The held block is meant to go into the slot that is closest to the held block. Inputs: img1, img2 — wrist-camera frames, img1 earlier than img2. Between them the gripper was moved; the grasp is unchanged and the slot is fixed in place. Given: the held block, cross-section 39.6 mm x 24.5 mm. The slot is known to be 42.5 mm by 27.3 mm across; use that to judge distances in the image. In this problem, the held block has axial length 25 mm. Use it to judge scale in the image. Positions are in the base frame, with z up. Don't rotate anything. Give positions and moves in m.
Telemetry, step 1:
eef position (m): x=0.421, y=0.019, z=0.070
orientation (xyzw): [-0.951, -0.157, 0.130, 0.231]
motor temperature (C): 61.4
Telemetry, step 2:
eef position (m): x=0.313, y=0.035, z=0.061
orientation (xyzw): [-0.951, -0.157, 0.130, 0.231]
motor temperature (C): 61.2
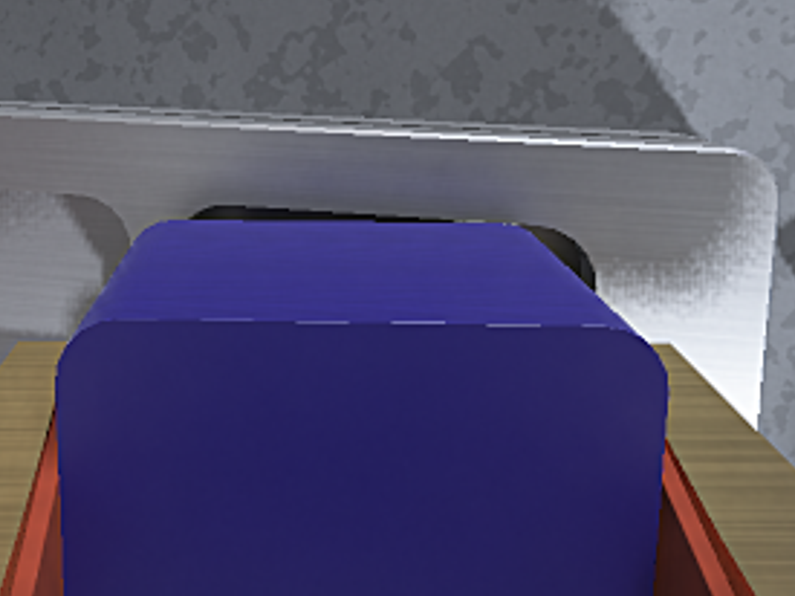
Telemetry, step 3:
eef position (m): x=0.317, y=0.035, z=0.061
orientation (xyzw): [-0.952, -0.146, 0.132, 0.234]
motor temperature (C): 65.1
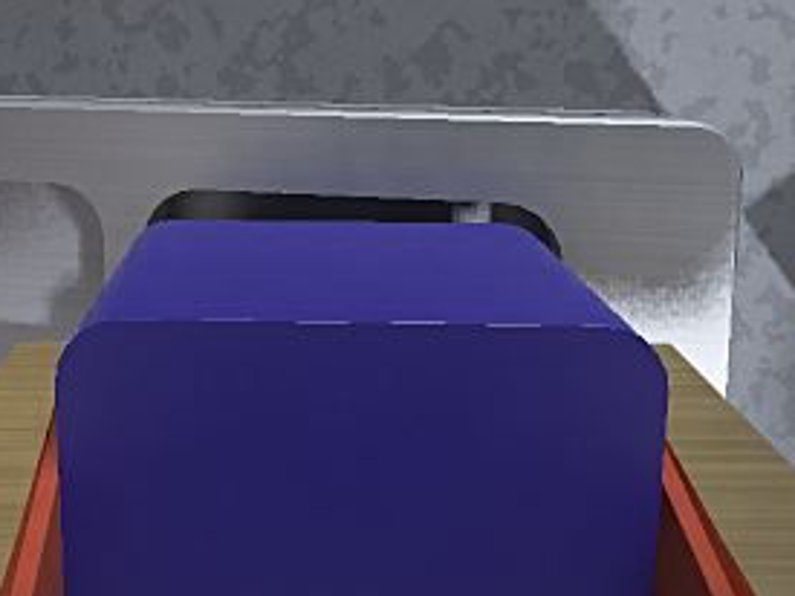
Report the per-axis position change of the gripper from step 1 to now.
x=-0.104, y=0.016, z=-0.009
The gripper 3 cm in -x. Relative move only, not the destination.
x=-0.030, y=0.000, z=0.000
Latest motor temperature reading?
65.1 C
